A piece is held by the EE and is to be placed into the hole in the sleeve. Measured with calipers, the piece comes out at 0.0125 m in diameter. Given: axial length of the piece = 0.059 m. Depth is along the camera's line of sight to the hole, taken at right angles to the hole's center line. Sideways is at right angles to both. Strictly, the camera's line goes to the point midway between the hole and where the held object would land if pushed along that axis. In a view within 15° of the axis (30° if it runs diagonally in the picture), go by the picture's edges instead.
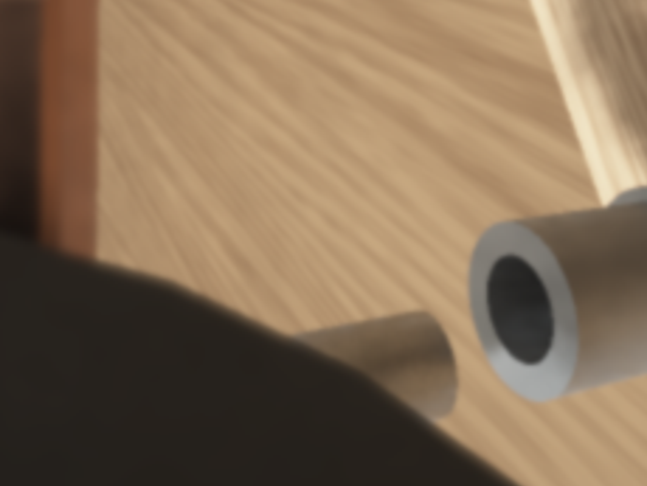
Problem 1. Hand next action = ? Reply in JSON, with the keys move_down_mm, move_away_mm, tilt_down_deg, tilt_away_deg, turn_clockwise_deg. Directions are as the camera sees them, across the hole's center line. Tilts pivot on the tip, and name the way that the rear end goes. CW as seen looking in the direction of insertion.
{"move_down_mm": -3.9, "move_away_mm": -7.4, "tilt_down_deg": 0, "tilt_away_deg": 0, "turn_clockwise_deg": 0}
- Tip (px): [428, 363]
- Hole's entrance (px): [518, 309]
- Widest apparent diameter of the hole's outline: 113 px
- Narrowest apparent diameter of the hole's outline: 62 px
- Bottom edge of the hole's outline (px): [533, 365]
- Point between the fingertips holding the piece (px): [159, 403]
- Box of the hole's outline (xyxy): [486, 254, 553, 365]
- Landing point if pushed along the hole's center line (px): [493, 348]
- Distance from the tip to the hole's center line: 8.4 mm
